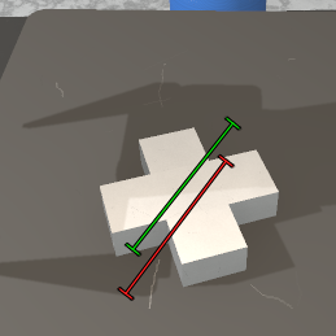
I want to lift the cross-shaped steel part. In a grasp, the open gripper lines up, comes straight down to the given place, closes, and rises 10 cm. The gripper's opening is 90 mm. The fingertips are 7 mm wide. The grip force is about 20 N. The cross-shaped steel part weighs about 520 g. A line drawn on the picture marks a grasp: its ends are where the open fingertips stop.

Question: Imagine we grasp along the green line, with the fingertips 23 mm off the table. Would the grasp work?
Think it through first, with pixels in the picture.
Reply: Open fingertips: (132, 249) and (232, 123)
Way in: clear.
Between the pads: nothing. They close 6 mm short of it.
Answer: No.
